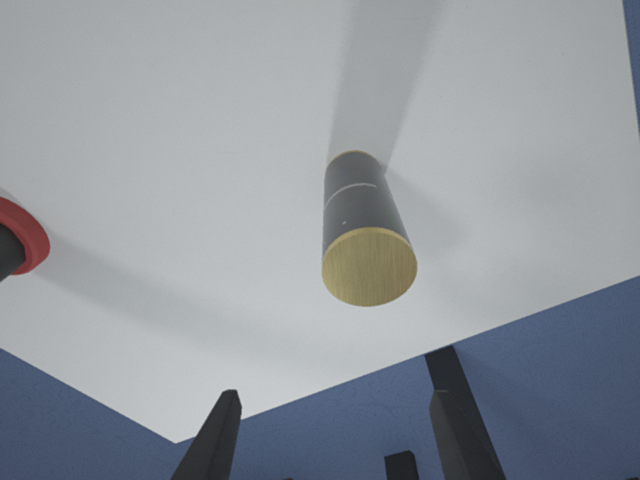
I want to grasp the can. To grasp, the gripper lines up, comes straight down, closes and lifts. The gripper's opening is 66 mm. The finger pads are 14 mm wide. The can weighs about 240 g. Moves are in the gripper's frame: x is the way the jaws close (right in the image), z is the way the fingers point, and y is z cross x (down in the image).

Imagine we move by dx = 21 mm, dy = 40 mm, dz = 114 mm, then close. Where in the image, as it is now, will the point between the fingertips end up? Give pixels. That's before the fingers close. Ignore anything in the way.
(361, 276)

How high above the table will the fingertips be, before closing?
97 mm

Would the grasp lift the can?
No
